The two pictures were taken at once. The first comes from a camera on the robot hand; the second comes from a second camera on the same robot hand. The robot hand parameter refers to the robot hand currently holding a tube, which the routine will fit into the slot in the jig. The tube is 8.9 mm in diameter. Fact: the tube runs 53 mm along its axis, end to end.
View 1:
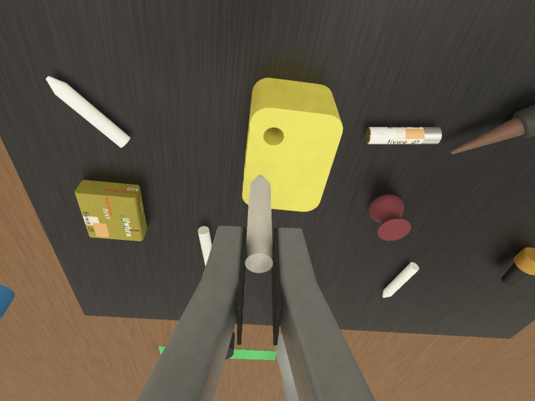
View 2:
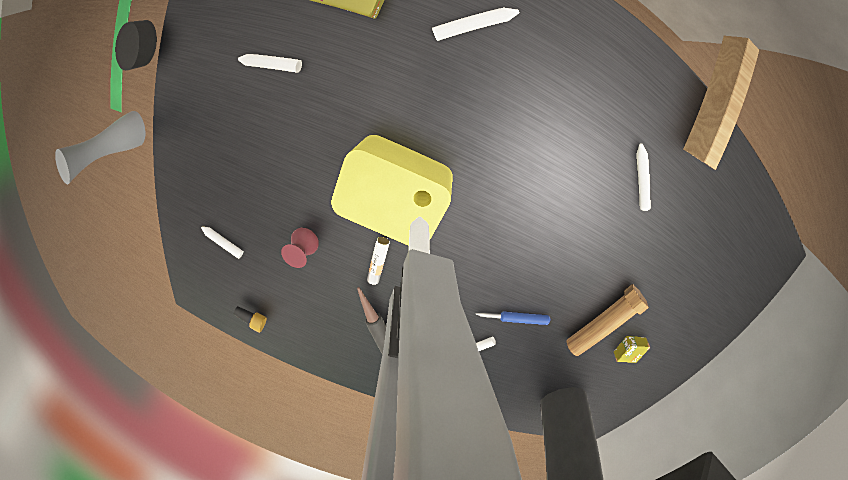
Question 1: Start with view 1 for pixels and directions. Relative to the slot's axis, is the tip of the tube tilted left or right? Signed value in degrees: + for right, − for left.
-0.4
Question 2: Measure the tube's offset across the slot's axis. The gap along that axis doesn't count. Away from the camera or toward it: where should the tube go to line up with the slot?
Away from it
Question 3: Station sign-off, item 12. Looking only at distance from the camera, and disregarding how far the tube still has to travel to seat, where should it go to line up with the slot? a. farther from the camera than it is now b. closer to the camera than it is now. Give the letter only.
a
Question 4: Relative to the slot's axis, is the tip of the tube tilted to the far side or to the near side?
far side
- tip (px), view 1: (260, 176)
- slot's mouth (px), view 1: (273, 136)
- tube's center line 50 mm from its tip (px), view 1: (259, 257)
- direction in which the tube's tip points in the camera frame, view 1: [-0.01, -0.58, 0.81]
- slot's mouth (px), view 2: (422, 198)
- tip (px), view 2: (419, 218)
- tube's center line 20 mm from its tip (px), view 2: (419, 242)
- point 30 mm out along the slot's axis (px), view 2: (415, 223)
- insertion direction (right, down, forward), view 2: [0.10, -0.55, 0.83]
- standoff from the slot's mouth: 35.0 mm
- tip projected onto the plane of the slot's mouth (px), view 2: (427, 189)
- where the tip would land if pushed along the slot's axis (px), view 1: (261, 135)
